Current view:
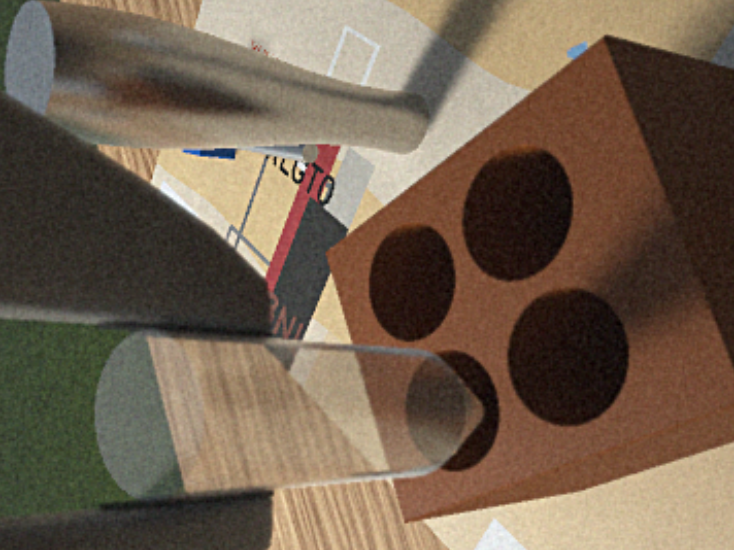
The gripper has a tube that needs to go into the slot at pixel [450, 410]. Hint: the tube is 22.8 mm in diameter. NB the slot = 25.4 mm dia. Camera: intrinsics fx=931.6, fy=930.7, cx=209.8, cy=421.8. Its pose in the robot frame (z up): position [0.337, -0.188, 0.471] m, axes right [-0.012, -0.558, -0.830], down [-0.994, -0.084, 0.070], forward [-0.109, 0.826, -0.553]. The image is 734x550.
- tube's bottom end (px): (470,411)
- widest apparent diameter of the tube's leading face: 29 px
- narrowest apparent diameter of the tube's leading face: 26 px
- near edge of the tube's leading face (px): (483,410)
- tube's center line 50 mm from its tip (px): (299,413)
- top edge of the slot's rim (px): (444,350)
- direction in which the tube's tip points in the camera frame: [0.73, -0.01, 0.69]
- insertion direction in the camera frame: [0.83, -0.07, 0.55]

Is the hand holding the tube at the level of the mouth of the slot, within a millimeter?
no
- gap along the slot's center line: 6.6 mm
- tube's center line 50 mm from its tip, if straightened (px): (263,431)
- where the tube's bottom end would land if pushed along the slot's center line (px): (492,409)

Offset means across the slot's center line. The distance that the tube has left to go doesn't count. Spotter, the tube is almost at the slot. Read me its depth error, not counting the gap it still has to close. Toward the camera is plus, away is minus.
+11.0 mm

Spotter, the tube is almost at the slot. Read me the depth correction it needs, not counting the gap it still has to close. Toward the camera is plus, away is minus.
-11.0 mm

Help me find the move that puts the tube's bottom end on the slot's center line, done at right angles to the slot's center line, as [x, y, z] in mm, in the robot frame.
[-1.0, 10.9, 0.0]

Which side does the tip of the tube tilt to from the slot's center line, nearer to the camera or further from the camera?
further

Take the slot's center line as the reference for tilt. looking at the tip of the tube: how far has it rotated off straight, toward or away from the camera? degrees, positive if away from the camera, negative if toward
+10°

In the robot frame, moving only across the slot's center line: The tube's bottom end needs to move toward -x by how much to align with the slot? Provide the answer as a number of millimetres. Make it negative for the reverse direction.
1.0

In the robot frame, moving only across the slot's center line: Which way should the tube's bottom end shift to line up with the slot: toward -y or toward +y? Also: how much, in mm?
+y, 10.9 mm
